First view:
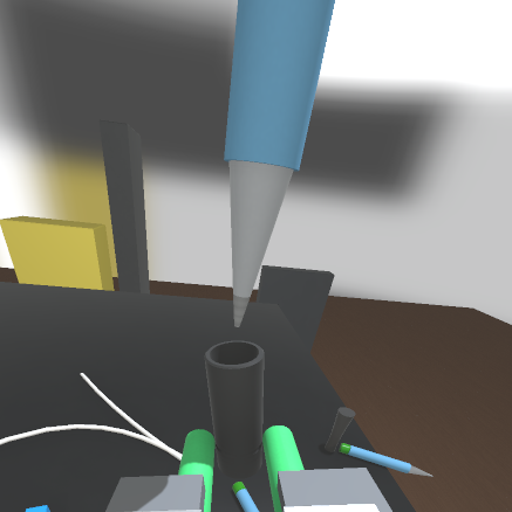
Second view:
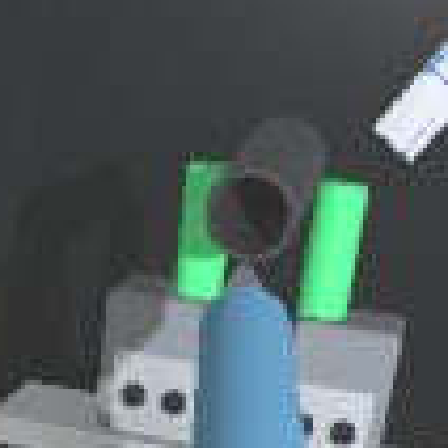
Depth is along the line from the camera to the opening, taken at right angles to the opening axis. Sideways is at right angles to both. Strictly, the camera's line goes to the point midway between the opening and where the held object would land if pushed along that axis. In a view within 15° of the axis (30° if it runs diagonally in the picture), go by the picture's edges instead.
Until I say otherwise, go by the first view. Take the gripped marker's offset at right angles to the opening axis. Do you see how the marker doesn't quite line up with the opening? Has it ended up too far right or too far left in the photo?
It's ended up too far right.
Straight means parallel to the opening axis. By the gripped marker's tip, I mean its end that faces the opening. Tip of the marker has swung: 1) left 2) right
1
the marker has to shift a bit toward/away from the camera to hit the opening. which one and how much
away, 5.0 mm
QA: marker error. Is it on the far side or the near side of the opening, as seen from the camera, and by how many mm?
Near side, 5.0 mm
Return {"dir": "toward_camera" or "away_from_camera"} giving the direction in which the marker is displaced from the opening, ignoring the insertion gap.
{"dir": "toward_camera"}
